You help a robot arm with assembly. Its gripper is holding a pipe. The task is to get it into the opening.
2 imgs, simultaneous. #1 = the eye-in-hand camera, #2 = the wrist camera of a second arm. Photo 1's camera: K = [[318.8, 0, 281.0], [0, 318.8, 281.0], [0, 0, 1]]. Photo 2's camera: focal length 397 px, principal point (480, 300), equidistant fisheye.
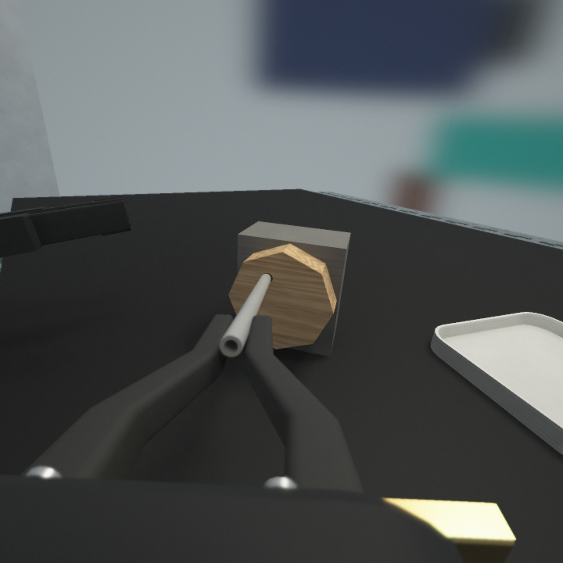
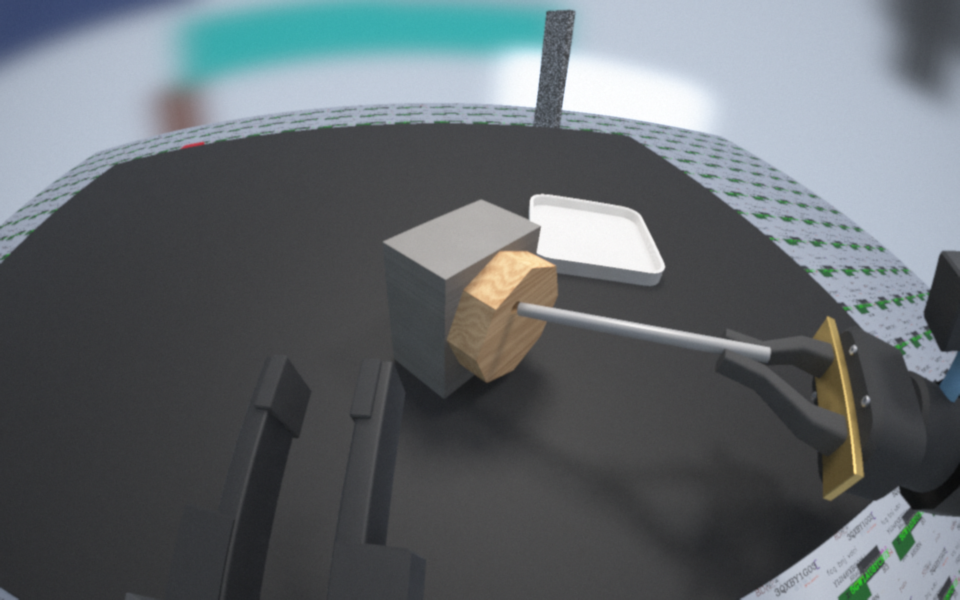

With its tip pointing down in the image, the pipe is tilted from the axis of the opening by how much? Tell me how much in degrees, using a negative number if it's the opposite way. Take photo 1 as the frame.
+13
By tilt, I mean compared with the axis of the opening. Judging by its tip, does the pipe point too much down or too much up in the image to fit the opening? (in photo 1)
down
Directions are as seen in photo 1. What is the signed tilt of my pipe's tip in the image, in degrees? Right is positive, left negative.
-12°
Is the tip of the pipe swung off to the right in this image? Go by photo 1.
No.
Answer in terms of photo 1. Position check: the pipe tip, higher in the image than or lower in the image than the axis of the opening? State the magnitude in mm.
1 mm higher
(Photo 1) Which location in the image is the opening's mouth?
(267, 278)
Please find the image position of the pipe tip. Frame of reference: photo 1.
(265, 278)
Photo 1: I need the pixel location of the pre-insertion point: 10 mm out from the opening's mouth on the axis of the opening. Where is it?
(262, 283)
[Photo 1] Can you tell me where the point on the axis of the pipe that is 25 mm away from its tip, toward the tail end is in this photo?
(262, 285)
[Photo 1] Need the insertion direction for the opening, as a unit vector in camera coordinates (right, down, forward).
[0.25, -0.37, 0.89]
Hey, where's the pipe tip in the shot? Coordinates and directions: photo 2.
(520, 309)
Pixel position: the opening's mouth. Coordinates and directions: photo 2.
(515, 307)
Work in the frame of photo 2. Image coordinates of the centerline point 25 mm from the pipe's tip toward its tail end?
(565, 317)
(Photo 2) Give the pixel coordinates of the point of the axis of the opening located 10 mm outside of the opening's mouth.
(530, 316)
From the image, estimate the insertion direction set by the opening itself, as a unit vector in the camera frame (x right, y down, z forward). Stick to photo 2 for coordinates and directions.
[-0.75, -0.45, 0.48]
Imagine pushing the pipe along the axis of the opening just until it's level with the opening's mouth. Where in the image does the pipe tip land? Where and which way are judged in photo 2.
(515, 306)
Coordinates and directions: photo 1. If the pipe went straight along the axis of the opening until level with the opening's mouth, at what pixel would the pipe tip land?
(267, 277)
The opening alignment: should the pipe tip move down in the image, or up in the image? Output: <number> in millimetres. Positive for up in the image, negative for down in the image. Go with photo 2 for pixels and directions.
-1
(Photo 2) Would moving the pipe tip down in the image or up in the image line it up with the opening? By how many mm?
1 mm down
